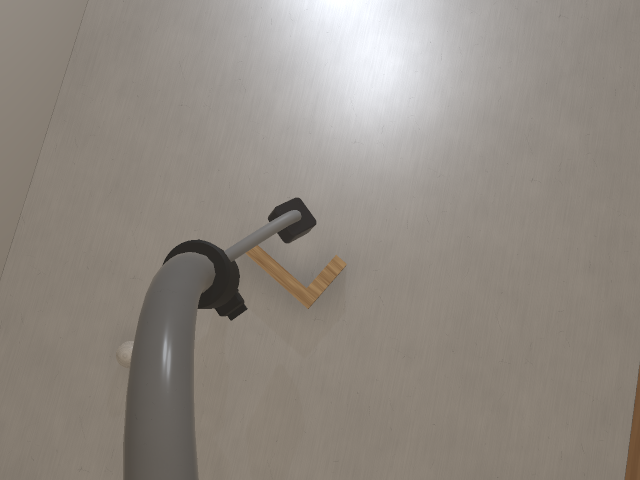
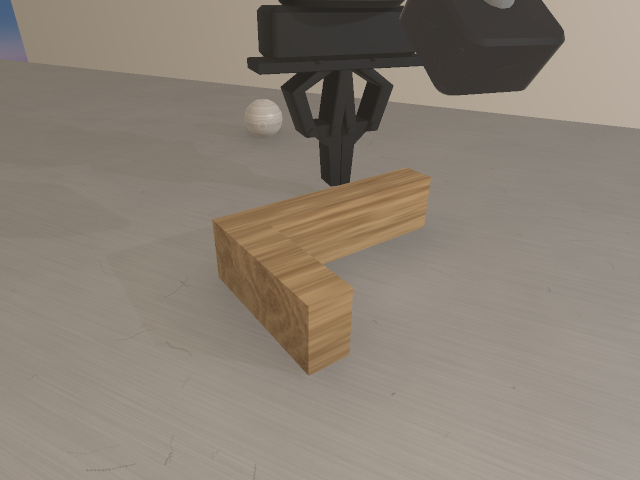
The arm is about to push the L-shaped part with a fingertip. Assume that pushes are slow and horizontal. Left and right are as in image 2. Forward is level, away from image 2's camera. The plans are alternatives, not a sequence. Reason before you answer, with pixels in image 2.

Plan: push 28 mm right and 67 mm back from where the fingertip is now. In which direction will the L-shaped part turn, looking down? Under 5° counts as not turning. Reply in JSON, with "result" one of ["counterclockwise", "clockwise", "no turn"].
Center of mass: (320, 242)
Path: (335, 180) to (391, 228)
Looking along the push, its line passes 44 mm left of the center of mass.
Pushing on the left turns it clockwise.
Answer: {"result": "clockwise"}

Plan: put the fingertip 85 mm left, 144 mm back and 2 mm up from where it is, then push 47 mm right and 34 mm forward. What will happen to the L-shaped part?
Center of mass: (320, 242)
Path: (122, 314) to (258, 267)
The line of the push goes through the center of mass.
That leaves almost no lever to turn it.
Answer: It slides along with almost no turn.
